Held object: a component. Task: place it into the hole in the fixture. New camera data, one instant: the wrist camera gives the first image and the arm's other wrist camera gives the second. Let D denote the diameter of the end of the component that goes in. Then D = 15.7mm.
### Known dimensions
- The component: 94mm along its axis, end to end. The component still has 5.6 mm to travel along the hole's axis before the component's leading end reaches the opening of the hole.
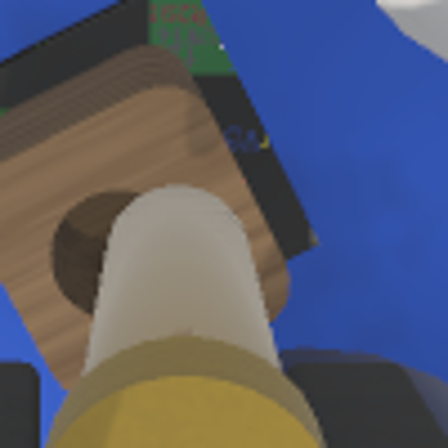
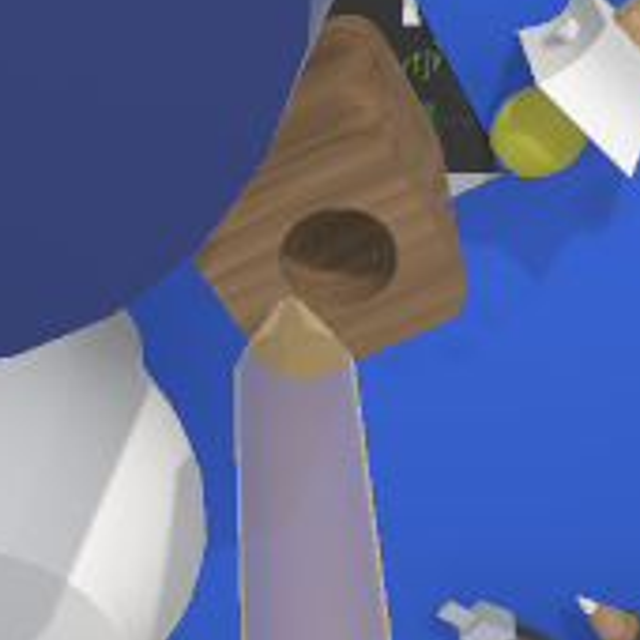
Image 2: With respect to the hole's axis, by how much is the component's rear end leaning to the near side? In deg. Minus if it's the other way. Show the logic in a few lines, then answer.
If it were straight, the component would be seen about 35° from end-on
It's seen about 38° from end-on
Its rear end leans 38 - 35 = 3° to the far side, so its tip points to the near side
Final answer: -3
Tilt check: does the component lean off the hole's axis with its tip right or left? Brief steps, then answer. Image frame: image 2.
Tip at [290, 309]
50 mm back along its center line: [311, 590]
If it were straight, that would be at [285, 576]
The difference has a component of 26.4 px right
At about 9.27 px/mm, that's 26.4 / 9.27 = 2.8 mm
Its rear end leans asin(2.8 / 50) = 3° that way, so its tip points left
Final answer: left
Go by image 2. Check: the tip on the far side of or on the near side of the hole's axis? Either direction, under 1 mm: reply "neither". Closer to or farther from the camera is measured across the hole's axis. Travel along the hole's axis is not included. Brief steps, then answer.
Image 2: tip at [290, 309], hole at [338, 259]
Image 1: tip at [177, 231], hole at [118, 256]
Let g be the gap along the axis, d the offset away from image 2's camera, and s the offset to the right in image 2
s ≈ -6.8 mm
In image 2 it looks 6.7 mm out along the axis: 0.54 g + 0.84 d + 0.03 s = 6.7
In image 1 it looks -2.2 mm out along the axis: 0.25 g - 0.96 d - 0.12 s = -2.2
Solving: g = 5.6 mm, d = 4.6 mm
Final answer: far side
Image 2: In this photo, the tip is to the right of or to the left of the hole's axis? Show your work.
Tip at [290, 309], hole at [338, 259]
Gap along the axis ≈ 5.6 mm
Pushed straight in, it lands at [290, 286]
Its miss has a component of 48.2 px left
Scale that way ≈ 7.13 px/mm
Offset = 48.2 / 7.13 = 6.8 mm
Final answer: left
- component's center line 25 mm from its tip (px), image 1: [178, 277]
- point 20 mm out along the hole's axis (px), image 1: [122, 301]
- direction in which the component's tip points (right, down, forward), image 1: [0.08, -0.32, 0.94]
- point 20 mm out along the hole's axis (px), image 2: [341, 345]
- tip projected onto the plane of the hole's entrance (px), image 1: [174, 221]
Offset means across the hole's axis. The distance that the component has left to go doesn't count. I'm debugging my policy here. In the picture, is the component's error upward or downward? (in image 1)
Upward
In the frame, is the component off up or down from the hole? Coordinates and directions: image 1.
up
